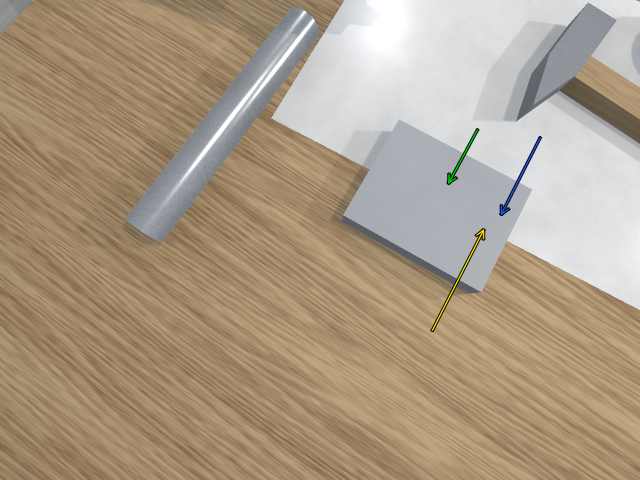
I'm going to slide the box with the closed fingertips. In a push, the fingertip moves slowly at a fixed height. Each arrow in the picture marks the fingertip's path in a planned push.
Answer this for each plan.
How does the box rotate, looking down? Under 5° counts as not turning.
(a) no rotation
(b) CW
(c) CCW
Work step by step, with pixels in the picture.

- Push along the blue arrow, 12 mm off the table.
Center of mass: [434, 205]
Path: [540, 137] to [501, 214]
Looking along the push, its line passes 47 mm left of the center of mass.
Pushing on the left turns it clockwise.
Answer: b
